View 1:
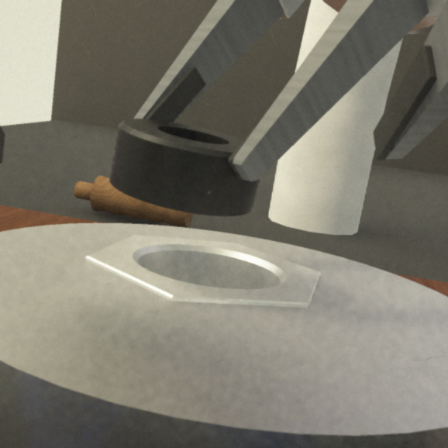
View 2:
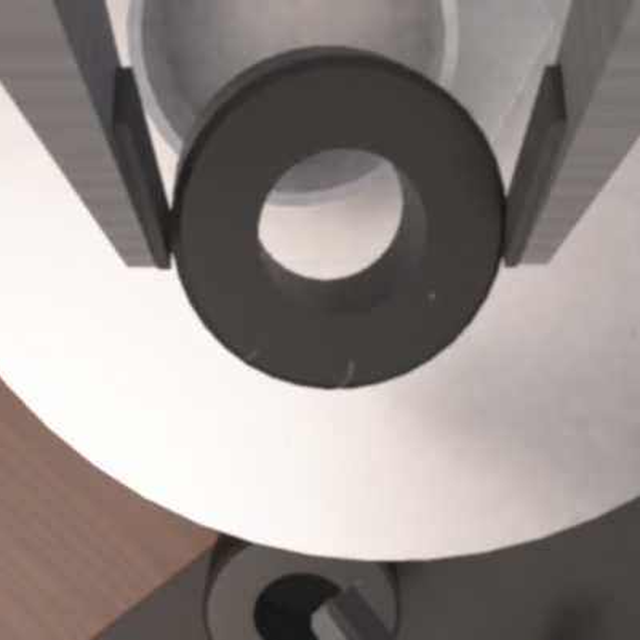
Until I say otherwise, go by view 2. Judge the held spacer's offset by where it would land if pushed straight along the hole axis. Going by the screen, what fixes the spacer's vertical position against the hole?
Bring it higher

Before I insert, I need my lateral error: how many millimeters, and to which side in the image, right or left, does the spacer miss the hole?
4.4 mm, right

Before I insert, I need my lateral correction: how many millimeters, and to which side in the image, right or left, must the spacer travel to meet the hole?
4.4 mm, left

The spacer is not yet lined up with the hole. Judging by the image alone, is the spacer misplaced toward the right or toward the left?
Toward the right

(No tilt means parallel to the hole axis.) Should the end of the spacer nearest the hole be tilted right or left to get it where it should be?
right

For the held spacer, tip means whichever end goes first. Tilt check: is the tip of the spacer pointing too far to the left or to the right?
left

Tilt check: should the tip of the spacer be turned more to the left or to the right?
right
